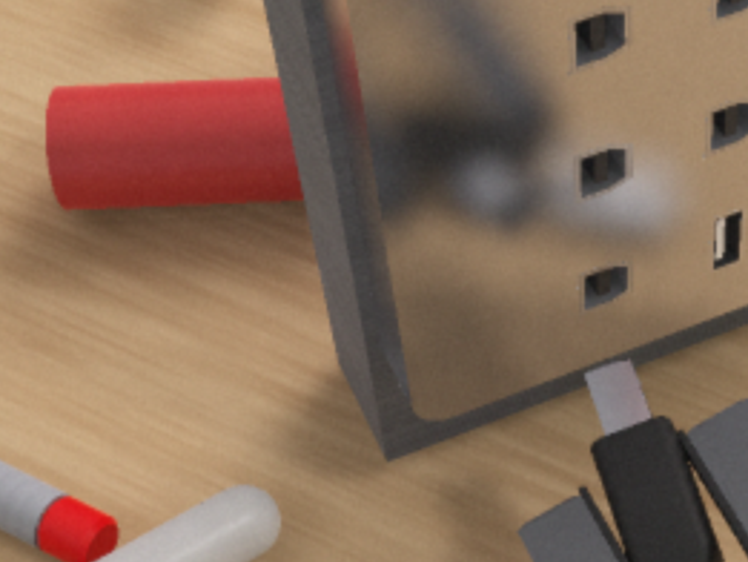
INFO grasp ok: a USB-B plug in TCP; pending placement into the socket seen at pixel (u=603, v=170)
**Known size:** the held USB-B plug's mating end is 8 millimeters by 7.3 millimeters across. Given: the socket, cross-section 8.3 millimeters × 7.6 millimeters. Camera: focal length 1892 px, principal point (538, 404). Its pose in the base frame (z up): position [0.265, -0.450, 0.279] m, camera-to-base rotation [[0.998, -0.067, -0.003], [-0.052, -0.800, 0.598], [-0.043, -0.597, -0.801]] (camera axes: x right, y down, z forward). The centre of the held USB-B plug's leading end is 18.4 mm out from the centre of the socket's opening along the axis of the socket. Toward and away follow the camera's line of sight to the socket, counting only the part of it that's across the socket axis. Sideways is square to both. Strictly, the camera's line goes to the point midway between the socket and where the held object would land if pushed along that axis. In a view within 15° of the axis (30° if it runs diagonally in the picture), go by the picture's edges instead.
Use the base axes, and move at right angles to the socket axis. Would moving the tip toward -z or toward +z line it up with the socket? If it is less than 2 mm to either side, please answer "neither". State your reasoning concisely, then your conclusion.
Move to the right ≈ 15.4 mm, along [0.88, 0.34, 0.33]
Move away from the viewer ≈ -20.1 mm, along [0.31, 0.12, -0.94]
z: 15.4 × 0.33 + -20.1 × -0.94 = 24.0 mm
=> +z
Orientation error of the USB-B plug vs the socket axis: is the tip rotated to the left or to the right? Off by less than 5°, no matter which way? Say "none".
right
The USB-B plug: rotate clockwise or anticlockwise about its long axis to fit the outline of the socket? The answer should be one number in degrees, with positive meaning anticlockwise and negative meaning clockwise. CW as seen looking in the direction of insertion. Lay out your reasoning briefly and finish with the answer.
Across its tip, its midline runs from (588, 381) to (633, 365)
Matched to the socket, that would run from (588, 379) to (633, 367)
So it's rolled about 16° anticlockwise
=> -16
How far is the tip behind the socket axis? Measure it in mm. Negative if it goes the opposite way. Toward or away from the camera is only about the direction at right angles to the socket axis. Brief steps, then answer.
Tip at (610, 373), socket at (603, 170)
Gap along the axis ≈ 18.4 mm
Pushed straight in, it lands at (561, 291)
Its miss has a component of 79.7 px away from the viewer
Scale that way ≈ 3.96 px/mm
Offset = 79.7 / 3.96 = 20.1 mm
=> 20.1
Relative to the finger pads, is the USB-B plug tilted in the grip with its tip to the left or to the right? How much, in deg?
right, 10°
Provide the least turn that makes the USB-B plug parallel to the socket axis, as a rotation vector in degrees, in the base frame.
[-12, -5, 7]
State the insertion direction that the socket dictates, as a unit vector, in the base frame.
[-0.36, 0.93, 0.00]
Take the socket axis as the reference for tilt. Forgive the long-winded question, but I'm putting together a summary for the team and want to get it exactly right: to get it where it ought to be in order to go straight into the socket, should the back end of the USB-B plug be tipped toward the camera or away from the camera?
Toward
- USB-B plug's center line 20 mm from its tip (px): (651, 489)
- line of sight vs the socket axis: 51°
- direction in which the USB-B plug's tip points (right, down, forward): [-0.29, -0.87, 0.39]
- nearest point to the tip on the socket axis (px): (657, 253)
